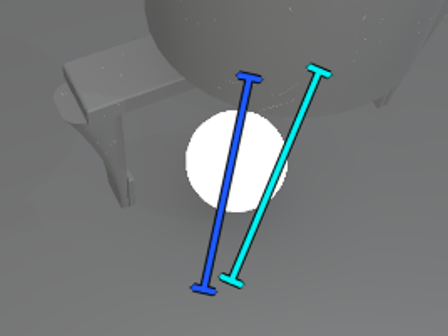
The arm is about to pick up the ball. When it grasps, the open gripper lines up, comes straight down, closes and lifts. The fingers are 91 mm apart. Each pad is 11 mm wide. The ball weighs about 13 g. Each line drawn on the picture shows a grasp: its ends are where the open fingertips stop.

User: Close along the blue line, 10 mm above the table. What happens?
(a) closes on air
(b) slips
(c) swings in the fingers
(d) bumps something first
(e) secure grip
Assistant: e
